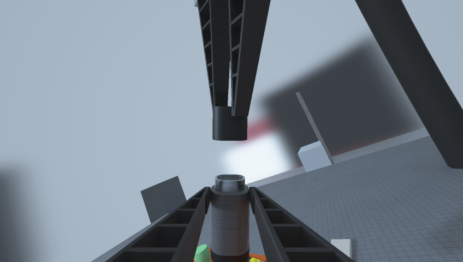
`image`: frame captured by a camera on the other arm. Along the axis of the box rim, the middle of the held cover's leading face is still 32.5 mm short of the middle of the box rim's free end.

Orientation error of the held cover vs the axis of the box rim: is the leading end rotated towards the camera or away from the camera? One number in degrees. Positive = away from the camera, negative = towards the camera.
0

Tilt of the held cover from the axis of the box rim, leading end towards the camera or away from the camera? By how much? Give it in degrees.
0°

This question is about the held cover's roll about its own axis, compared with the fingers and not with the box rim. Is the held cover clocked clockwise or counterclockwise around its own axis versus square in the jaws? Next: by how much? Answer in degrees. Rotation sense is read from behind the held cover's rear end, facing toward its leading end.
32° clockwise

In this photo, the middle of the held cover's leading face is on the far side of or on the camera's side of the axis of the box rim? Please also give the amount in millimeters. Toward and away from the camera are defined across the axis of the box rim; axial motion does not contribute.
Can't tell exactly from this view: somewhere between 2.0 mm to the camera's side and 9.0 mm to the far side. I'd look again from closer, or from another side.

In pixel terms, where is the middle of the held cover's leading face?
(229, 139)

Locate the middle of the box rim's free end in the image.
(229, 177)

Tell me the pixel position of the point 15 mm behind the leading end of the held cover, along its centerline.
(230, 121)

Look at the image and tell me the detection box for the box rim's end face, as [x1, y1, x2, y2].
[214, 174, 245, 180]

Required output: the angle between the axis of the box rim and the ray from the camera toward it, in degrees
71

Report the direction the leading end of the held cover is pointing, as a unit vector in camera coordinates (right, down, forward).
[-0.01, 1.00, 0.06]

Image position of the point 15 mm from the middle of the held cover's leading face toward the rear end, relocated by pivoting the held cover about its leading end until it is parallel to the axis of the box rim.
(229, 121)

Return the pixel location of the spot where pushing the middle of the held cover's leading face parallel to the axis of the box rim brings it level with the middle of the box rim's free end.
(229, 177)
